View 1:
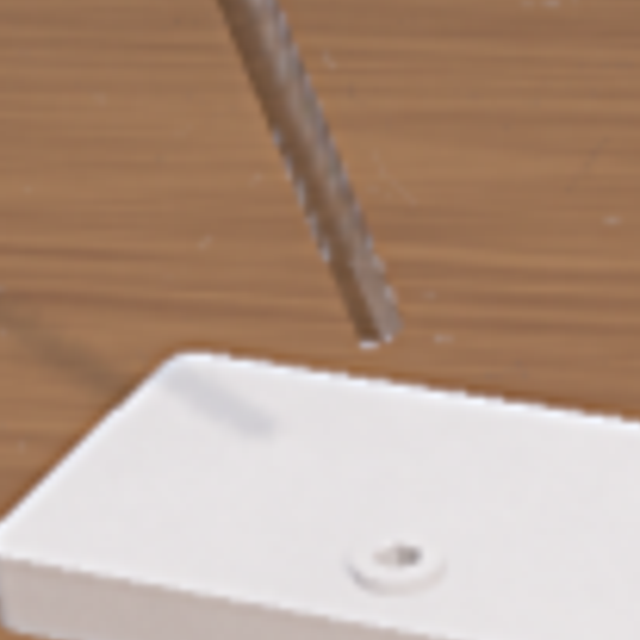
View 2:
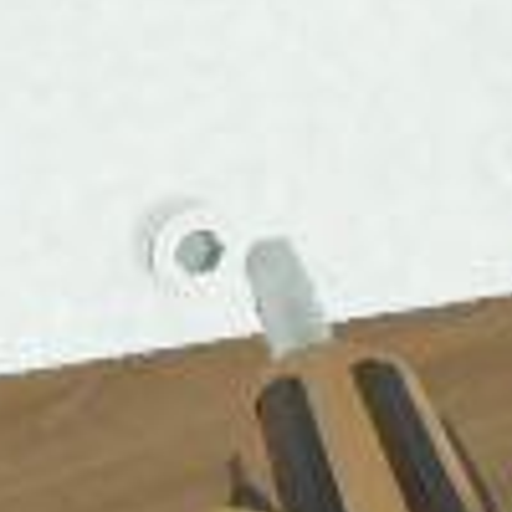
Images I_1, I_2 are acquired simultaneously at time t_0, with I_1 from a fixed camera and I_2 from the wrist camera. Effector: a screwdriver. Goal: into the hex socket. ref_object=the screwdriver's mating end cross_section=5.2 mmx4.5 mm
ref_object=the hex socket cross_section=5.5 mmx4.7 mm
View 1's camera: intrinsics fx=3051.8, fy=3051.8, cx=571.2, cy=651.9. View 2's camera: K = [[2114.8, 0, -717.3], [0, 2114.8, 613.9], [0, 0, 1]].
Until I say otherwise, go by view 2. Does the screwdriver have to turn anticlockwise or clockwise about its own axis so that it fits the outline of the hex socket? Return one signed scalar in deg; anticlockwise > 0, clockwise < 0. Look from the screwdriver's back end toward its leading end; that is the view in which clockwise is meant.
2

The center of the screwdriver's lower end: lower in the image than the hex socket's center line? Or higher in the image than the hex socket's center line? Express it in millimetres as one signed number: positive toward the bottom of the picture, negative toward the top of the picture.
0.0

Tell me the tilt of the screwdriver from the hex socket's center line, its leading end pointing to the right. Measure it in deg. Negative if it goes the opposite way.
10

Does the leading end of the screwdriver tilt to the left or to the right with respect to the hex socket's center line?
right

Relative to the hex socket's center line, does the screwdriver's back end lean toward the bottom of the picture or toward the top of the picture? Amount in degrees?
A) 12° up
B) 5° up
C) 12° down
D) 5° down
C

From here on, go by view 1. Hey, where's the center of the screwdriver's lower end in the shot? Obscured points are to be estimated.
(381, 331)

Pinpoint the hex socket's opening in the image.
(398, 555)

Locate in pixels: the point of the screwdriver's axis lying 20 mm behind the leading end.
(312, 161)

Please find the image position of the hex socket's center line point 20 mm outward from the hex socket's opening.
(385, 385)

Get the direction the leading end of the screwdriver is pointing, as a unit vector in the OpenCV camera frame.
[0.29, 0.75, 0.59]

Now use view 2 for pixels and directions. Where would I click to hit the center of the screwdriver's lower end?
(270, 259)

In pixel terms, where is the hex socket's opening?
(199, 252)

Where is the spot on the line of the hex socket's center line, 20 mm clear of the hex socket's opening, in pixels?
(252, 257)

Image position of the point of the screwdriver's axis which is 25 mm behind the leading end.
(293, 325)

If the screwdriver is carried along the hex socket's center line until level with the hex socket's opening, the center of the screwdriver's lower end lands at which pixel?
(199, 252)

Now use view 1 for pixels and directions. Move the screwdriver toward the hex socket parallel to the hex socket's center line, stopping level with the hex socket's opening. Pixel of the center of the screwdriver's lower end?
(398, 555)
